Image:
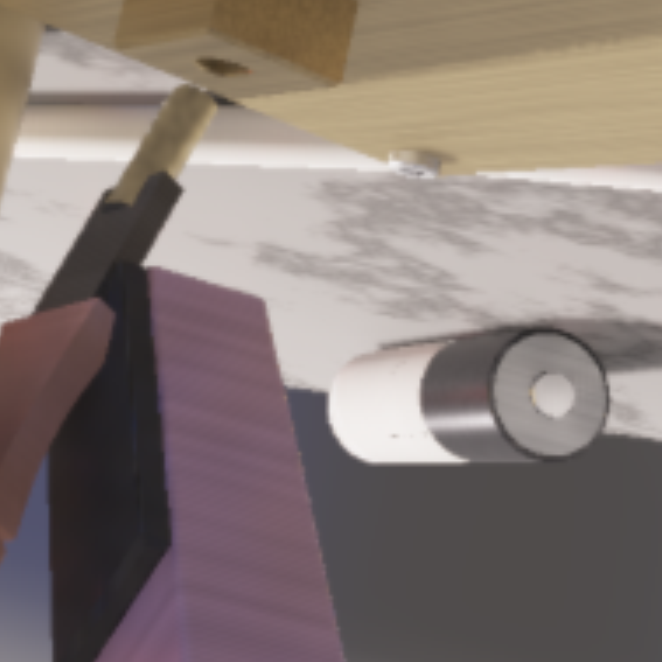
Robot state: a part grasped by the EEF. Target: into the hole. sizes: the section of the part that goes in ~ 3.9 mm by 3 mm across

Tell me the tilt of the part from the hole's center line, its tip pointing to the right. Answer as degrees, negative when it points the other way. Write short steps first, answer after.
Tip at [194, 102]
20 mm back along its center line: [78, 302]
If it were straight, that would be at [134, 363]
The difference has a component of 65.6 px to the left
At about 14.22 px/mm, that's 65.6 / 14.22 = 4.6 mm
Its back end leans asin(4.6 / 20) = 13° that way, so its tip points to the right
Answer: +13
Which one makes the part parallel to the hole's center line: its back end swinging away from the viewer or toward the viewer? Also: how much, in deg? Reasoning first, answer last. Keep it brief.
If it were straight, the part would be seen about 76° from end-on
It's seen about 53° from end-on
Its back end leans 76 - 53 = 23° toward the viewer, so its tip points away from the viewer
Answer: 23° away
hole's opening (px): [224, 68]
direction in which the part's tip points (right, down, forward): [0.46, -0.67, 0.59]
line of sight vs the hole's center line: 75°
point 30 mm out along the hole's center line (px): [133, 463]
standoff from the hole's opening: 3.2 mm
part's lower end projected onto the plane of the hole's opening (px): [203, 62]
